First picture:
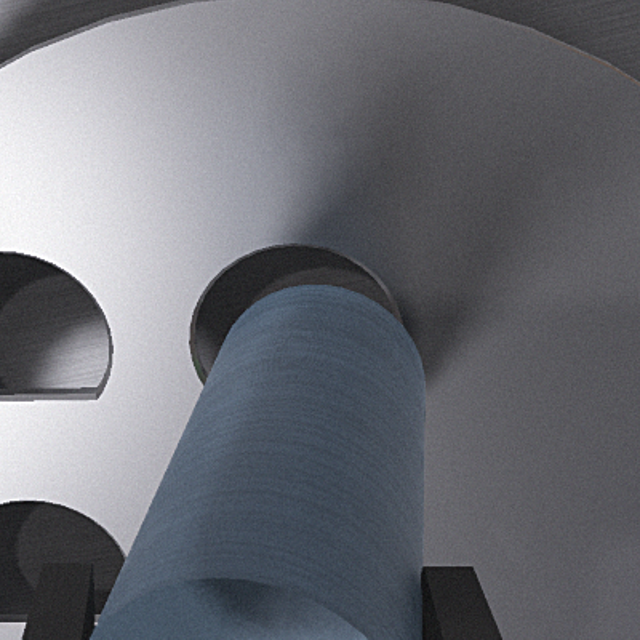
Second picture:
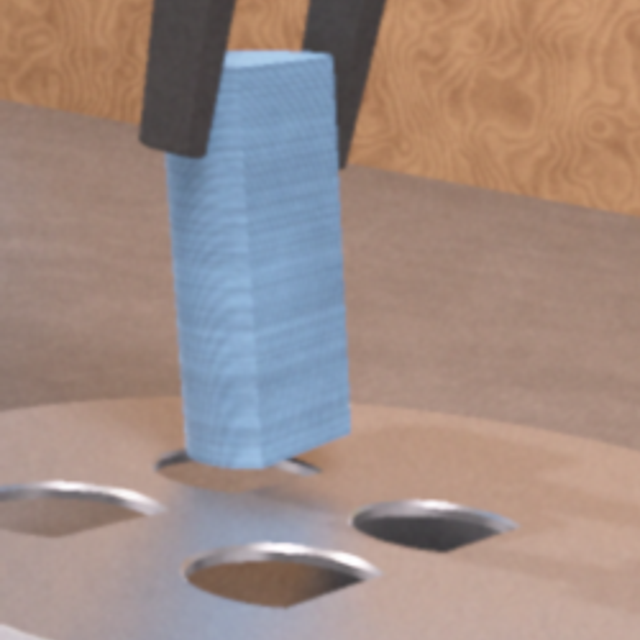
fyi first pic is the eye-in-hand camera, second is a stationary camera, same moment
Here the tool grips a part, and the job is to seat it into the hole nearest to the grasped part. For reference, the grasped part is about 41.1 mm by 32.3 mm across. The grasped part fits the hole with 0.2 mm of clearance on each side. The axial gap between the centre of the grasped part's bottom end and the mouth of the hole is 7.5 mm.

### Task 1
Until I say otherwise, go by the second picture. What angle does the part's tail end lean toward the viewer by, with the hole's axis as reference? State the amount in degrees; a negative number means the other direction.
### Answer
3
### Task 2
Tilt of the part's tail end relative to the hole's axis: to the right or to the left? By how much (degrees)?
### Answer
Left, 10 degrees
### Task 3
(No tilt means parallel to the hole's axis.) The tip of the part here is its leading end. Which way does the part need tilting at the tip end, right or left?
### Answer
Left
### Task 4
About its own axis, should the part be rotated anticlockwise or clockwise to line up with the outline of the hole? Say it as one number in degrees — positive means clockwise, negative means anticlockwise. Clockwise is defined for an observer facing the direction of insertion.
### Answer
-3
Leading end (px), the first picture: (319, 382)
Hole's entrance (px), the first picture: (295, 341)
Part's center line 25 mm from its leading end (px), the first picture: (306, 442)
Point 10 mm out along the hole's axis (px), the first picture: (297, 366)
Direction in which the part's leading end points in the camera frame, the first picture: [0.20, -0.22, 0.96]
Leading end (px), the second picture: (271, 444)
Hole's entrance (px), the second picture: (240, 470)
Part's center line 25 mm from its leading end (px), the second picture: (265, 348)
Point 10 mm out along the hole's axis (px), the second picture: (244, 432)
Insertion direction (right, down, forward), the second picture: [-0.16, 0.97, 0.16]
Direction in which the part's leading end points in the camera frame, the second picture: [-0.01, 0.97, 0.25]
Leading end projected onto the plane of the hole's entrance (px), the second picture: (268, 472)
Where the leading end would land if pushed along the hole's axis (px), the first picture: (318, 363)
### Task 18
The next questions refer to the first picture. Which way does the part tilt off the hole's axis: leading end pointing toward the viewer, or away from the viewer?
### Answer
Away
